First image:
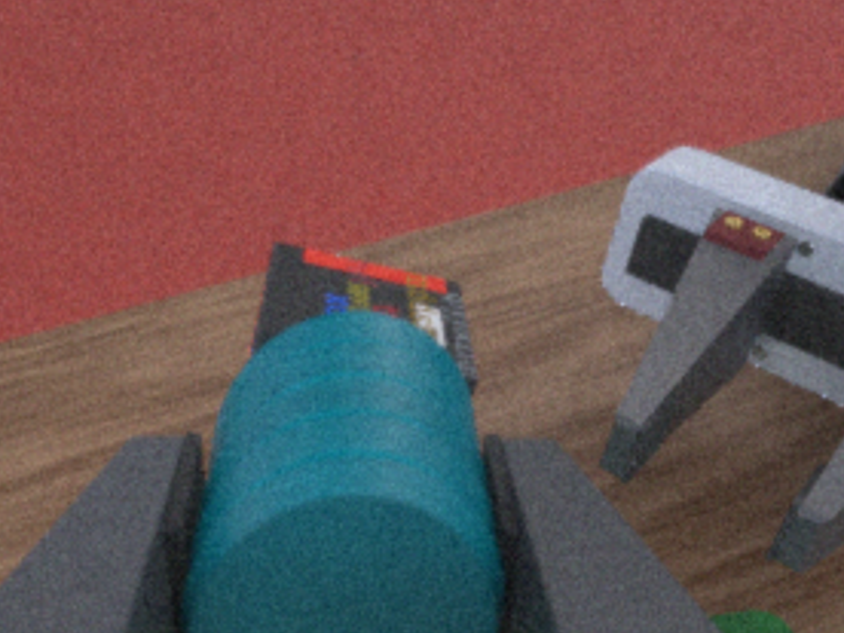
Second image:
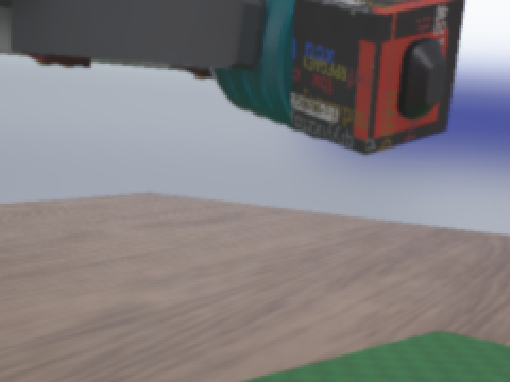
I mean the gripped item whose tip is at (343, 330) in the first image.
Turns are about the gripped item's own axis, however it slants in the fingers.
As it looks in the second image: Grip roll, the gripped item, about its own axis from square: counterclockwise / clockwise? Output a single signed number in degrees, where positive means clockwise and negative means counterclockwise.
-13.4
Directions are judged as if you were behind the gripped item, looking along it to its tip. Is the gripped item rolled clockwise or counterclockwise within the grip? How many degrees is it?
Clockwise, 13.4°
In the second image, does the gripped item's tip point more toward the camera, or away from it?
Toward
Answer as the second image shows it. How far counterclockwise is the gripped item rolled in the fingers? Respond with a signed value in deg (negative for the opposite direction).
13.4
